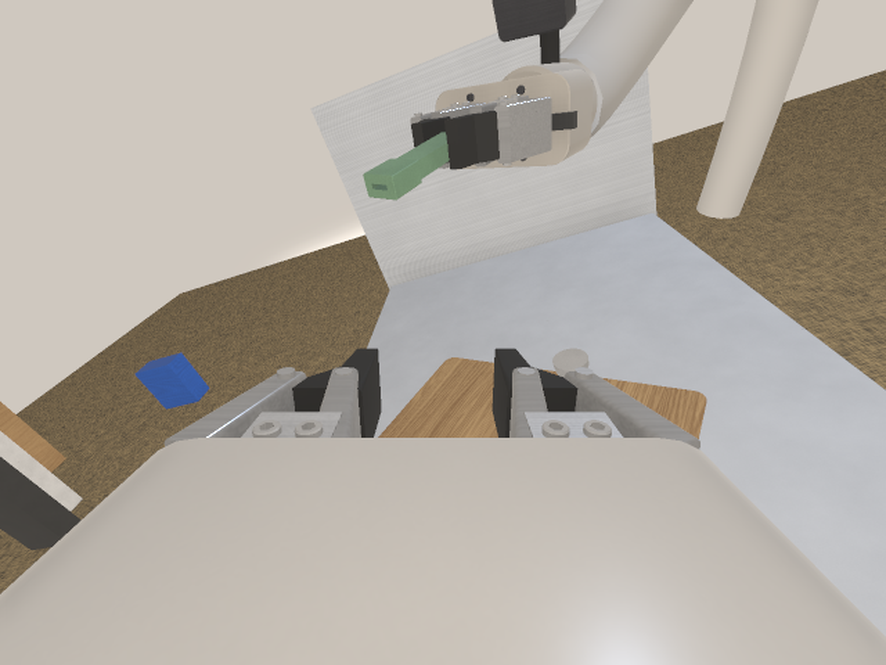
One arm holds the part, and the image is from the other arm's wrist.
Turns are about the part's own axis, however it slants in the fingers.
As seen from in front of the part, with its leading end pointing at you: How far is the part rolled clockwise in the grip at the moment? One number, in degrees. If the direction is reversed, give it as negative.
+5
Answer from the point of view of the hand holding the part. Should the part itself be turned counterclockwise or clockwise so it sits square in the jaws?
clockwise
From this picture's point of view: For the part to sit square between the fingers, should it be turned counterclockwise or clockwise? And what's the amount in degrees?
counterclockwise, 5°
